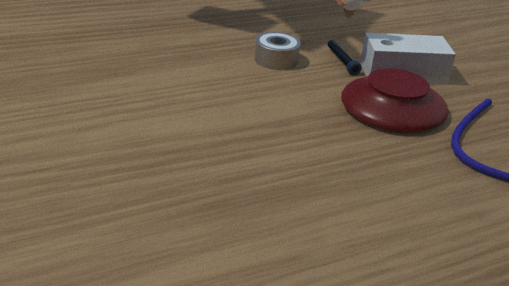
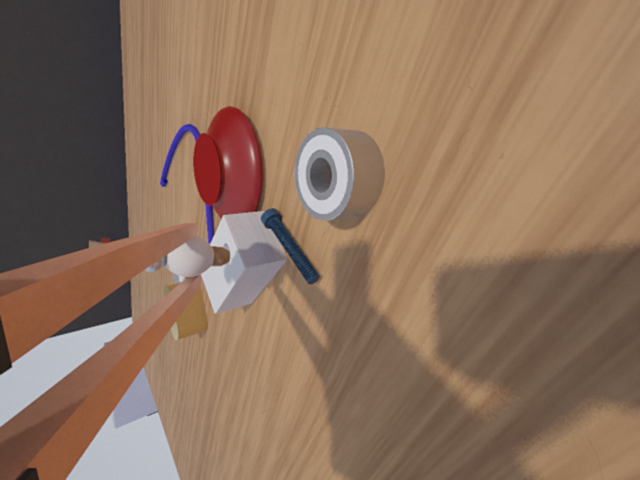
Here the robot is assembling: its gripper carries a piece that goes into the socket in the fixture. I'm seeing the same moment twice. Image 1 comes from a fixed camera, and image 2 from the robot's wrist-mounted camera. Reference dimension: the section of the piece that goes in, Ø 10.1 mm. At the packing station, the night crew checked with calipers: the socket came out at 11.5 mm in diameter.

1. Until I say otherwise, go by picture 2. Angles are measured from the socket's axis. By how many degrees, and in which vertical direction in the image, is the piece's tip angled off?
11° down
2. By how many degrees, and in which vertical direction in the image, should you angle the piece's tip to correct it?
11° up
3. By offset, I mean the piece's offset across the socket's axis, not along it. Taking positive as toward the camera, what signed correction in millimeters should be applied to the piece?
-38 mm
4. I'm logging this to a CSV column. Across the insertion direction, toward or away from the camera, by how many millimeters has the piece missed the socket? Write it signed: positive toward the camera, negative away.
38
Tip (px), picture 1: [348, 15]
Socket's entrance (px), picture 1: [387, 42]
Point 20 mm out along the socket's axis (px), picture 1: [391, 21]
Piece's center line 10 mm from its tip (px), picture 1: [350, 6]
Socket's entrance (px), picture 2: [226, 252]
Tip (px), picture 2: [228, 256]
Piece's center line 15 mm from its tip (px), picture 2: [197, 256]
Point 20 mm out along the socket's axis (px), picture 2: [194, 257]
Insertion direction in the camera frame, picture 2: [0.77, -0.14, 0.62]
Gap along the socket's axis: 15 mm
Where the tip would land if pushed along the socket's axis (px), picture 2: [254, 251]
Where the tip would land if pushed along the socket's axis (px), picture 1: [345, 31]
